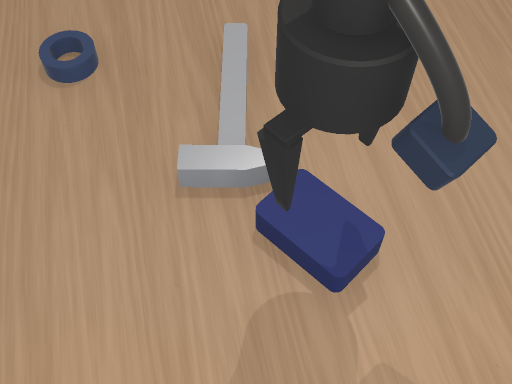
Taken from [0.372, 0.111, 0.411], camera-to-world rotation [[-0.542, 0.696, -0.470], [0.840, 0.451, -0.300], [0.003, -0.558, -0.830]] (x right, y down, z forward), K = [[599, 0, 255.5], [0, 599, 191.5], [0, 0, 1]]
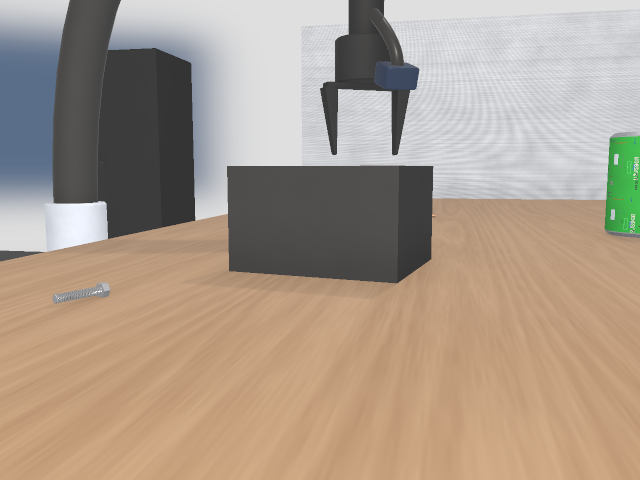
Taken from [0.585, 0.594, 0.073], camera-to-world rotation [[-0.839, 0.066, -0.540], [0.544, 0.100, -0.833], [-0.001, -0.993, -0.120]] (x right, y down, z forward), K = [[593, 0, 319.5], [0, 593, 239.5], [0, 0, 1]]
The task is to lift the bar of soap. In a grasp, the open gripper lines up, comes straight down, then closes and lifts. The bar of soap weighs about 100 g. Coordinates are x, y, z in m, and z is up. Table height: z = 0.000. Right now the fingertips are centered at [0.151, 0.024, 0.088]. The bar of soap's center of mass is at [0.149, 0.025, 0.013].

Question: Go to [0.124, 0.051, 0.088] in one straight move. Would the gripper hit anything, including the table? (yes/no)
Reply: no
